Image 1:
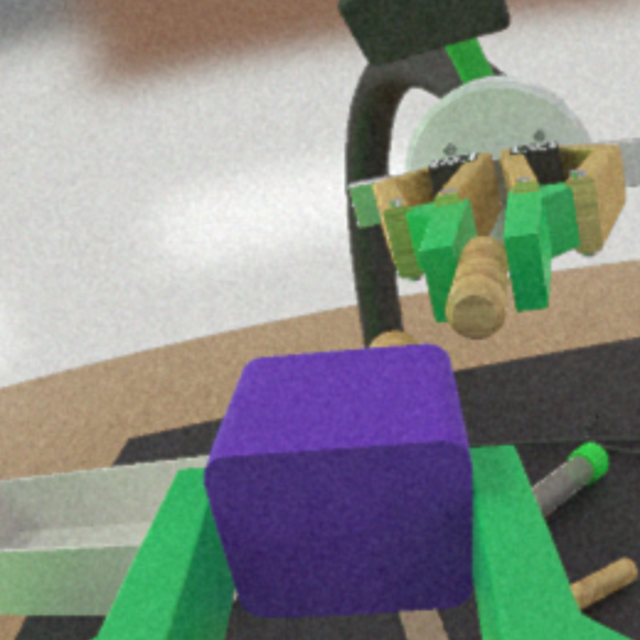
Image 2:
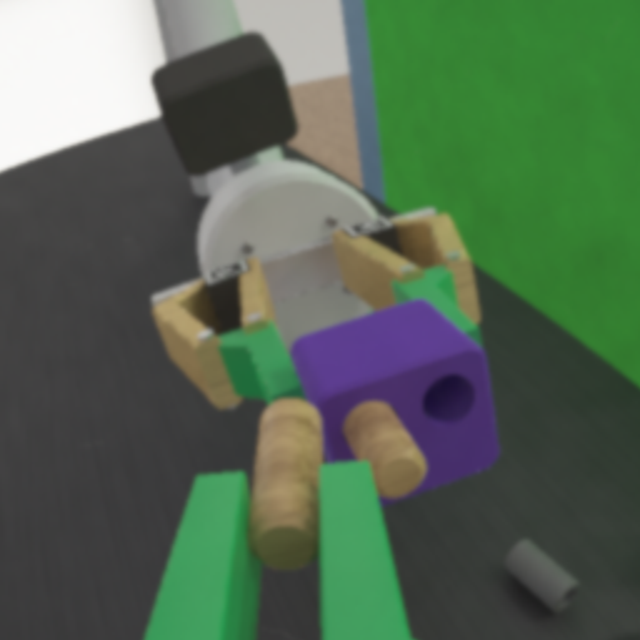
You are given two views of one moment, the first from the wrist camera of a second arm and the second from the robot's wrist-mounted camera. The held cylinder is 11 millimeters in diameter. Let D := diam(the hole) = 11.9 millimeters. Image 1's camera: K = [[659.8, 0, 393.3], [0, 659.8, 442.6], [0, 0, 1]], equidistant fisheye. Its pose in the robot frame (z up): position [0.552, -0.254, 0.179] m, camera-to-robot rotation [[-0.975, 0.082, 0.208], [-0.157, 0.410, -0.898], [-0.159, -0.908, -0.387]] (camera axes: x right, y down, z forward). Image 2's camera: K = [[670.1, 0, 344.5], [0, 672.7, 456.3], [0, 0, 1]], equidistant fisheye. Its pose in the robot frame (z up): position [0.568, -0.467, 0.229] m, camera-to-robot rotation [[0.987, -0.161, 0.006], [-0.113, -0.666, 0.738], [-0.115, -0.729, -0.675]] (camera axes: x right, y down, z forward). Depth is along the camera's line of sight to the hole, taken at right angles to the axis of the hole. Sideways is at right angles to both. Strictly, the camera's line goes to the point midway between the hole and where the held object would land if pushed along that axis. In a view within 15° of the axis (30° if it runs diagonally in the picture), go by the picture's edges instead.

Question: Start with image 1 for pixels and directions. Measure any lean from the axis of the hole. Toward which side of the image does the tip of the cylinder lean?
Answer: Left
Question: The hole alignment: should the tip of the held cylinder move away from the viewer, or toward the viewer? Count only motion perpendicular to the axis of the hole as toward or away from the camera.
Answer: Away
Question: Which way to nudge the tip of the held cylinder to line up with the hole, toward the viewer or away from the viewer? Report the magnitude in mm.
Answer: Away, 13.4 mm
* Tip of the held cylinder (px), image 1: [474, 315]
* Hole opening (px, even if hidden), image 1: [302, 405]
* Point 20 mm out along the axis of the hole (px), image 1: [312, 358]
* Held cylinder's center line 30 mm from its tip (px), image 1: [484, 263]
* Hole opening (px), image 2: [449, 400]
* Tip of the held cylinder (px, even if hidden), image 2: [291, 421]
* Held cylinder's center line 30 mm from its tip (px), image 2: [286, 524]
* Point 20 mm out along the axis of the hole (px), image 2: [488, 447]
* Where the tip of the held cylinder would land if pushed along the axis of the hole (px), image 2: [284, 402]
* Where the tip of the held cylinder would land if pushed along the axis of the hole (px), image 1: [480, 332]
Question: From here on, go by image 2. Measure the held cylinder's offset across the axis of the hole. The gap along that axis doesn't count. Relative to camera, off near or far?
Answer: Near
